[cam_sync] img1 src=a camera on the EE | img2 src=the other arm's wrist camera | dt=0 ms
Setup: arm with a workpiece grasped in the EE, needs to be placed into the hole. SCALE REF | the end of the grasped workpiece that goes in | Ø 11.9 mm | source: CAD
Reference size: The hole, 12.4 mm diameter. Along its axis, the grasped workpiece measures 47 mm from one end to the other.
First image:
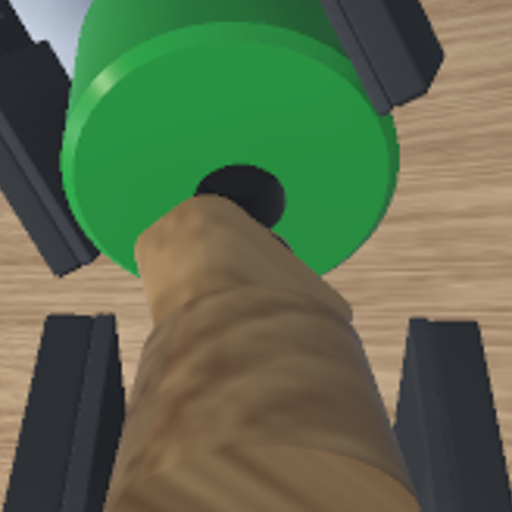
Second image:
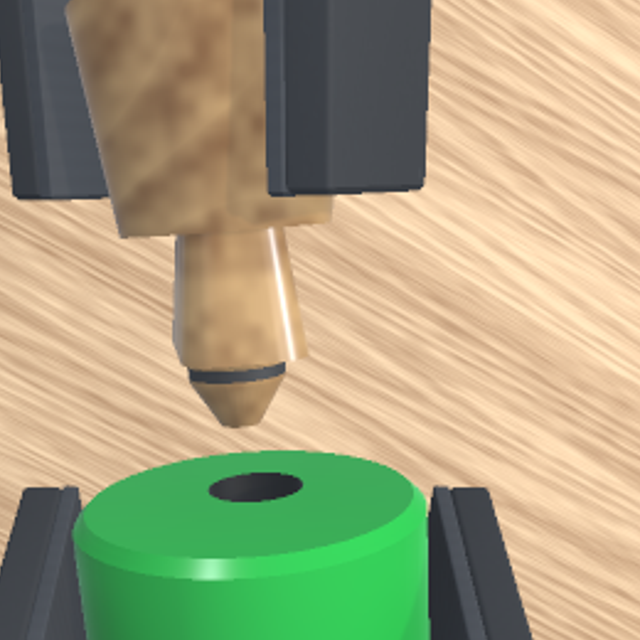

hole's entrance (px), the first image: (239,202)
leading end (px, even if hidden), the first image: (244,234)
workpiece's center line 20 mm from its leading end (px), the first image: (251,348)
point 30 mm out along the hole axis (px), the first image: (248,366)
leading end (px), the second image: (240,422)
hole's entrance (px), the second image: (255,486)
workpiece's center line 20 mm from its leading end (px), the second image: (228,259)
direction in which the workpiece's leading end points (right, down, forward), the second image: [0.07, 0.96, 0.28]
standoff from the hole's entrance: 8.9 mm
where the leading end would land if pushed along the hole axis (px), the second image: (246,490)
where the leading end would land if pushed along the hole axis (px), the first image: (242,191)
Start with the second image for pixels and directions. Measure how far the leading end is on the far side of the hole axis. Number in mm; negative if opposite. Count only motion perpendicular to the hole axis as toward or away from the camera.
-1.3
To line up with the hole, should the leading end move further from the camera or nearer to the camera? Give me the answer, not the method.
further
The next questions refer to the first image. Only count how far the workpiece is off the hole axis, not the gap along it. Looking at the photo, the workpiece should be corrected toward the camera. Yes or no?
No
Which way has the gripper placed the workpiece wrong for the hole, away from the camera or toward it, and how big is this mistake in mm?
Toward the camera, 1.8 mm.
